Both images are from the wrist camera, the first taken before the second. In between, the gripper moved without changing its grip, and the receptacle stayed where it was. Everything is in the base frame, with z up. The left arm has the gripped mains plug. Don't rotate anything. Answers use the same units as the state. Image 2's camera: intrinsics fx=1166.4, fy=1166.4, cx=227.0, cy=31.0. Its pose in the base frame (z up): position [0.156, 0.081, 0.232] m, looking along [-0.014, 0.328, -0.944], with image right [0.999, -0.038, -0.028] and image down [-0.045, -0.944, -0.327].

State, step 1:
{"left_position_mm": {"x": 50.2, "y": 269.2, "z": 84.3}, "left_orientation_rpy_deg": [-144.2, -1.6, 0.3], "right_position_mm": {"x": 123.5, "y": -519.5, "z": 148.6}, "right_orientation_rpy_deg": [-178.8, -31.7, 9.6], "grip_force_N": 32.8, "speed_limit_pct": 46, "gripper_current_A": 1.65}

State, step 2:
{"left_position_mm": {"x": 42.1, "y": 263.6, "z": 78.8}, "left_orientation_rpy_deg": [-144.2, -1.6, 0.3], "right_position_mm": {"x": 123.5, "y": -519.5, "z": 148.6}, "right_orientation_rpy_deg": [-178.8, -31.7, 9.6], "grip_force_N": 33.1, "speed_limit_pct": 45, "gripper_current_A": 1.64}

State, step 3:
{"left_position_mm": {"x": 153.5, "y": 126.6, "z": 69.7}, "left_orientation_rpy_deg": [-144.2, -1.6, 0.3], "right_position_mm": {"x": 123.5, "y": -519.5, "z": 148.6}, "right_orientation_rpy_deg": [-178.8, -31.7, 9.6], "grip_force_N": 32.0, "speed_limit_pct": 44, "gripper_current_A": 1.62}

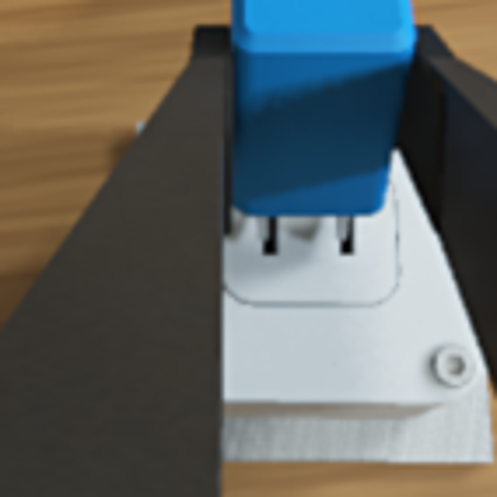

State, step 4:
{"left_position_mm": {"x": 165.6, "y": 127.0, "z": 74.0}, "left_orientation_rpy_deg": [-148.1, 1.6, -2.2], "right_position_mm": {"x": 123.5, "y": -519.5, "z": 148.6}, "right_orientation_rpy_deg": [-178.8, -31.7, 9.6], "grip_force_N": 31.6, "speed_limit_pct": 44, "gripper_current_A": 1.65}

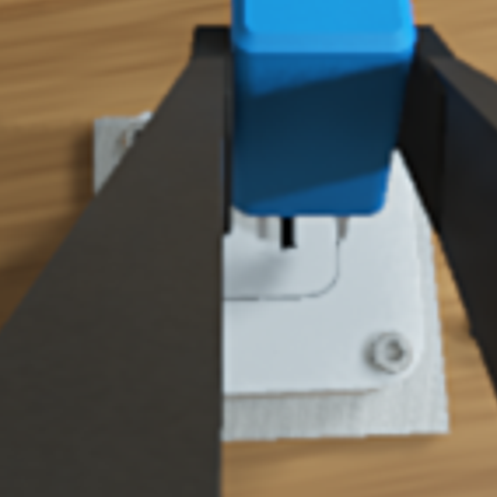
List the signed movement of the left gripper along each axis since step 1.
{"x": 115.4, "y": -142.2, "z": -10.3}
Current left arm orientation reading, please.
[-148.1, 1.6, -2.2]
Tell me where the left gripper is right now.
{"x": 165.6, "y": 127.0, "z": 74.0}
